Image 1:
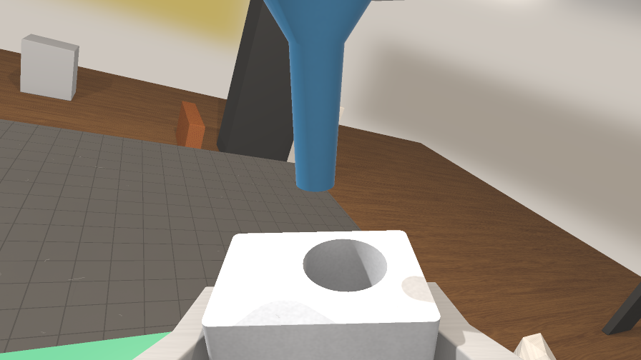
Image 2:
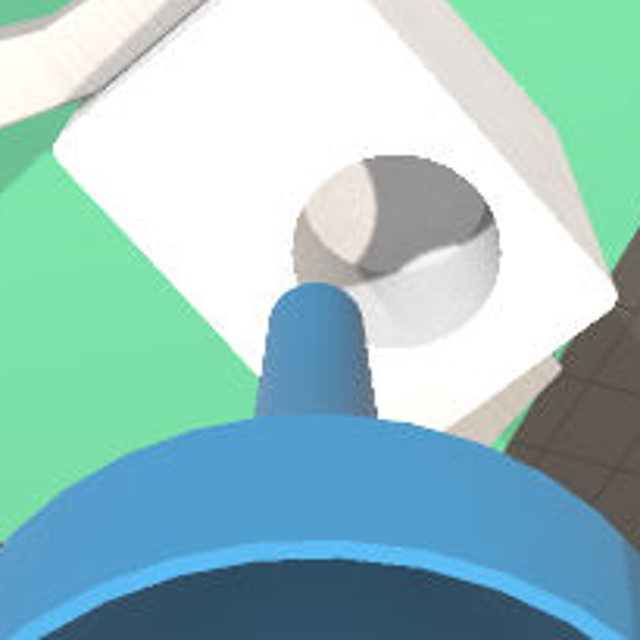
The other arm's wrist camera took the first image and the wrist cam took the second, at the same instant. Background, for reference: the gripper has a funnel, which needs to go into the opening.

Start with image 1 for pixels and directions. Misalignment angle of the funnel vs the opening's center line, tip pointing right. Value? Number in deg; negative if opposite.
-2
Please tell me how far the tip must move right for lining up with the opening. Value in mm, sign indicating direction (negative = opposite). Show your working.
Tip at (315, 183), opening at (344, 262)
Gap along the axis ≈ 21.8 mm
Pushed straight in, it lands at (317, 272)
Its miss has a component of 27.4 px left
Scale that way ≈ 4.41 px/mm
Offset = 27.4 / 4.41 = 6.2 mm
=> 6.2
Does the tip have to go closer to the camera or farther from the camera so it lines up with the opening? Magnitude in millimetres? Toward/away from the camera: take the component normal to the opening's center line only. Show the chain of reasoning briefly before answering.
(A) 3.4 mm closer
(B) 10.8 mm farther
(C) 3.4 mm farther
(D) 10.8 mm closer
Image 1: tip at (315, 183), opening at (344, 262)
Image 2: tip at (315, 326), opening at (396, 253)
Let g be the gap along the axis, d the offset away from image 1's camera, and s the offset to the right in image 1
s ≈ -6.2 mm
In image 1 it looks 15.0 mm out along the axis: 0.79 g + 0.61 d + 0.03 s = 15.0
In image 2 it looks 5.5 mm out along the axis: 0.38 g - 0.54 d + 0.75 s = 5.5
Solving: g = 21.9 mm, d = -3.4 mm
=> C
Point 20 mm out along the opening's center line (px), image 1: (345, 184)
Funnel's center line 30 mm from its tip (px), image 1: (316, 16)
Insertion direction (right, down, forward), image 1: [0.02, 0.91, 0.41]
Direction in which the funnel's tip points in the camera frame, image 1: [-0.01, 0.92, 0.39]
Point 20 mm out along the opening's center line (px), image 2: (399, 348)
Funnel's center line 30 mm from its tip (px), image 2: (316, 544)
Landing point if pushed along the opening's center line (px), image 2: (324, 225)
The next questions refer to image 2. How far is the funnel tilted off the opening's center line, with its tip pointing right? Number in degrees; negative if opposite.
-2
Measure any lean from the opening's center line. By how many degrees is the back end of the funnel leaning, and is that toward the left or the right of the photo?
2°, toward the right.
